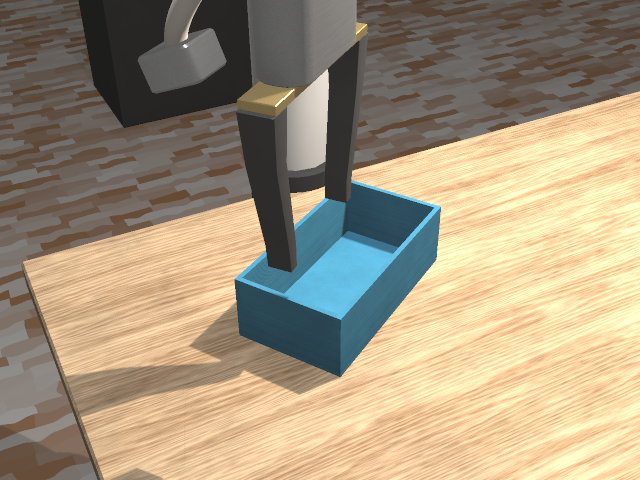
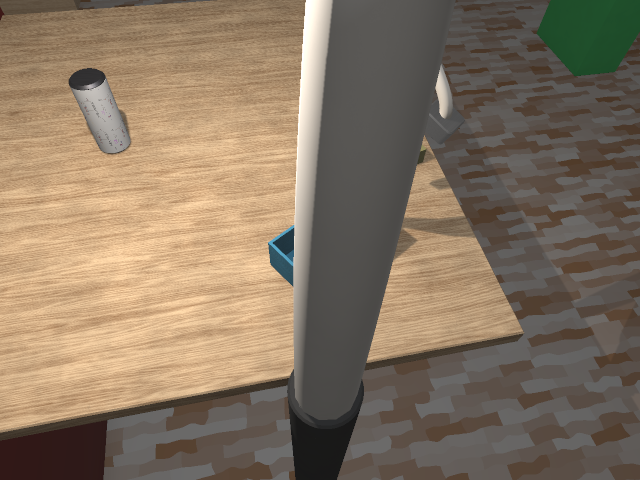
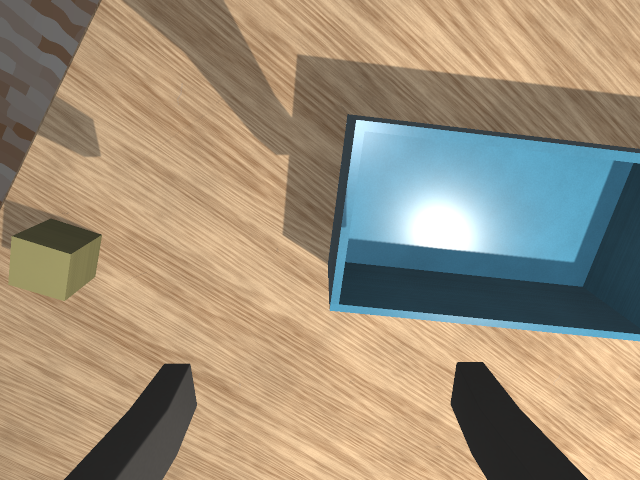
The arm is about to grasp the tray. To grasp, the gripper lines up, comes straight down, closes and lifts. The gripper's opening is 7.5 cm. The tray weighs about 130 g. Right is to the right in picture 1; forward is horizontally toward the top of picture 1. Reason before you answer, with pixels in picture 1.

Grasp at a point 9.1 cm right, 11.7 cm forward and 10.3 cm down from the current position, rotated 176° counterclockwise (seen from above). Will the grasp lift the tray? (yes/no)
Open fingertips: (408, 276) and (443, 229)
Their height above the table: 2.2 cm
Way in: a finger hits the tray at (399, 246).
Answer: no
